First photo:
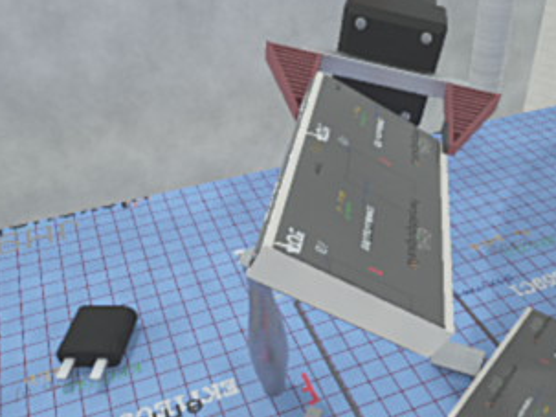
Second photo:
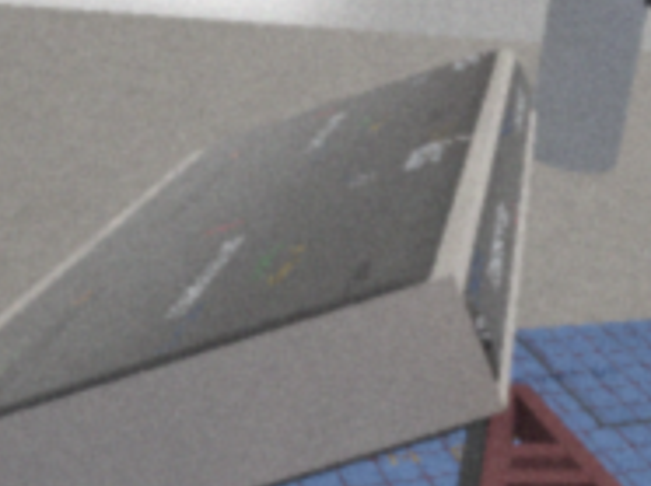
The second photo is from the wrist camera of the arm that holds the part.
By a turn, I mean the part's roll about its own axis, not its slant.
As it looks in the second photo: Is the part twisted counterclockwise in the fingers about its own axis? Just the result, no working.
yes
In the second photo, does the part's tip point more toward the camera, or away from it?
away
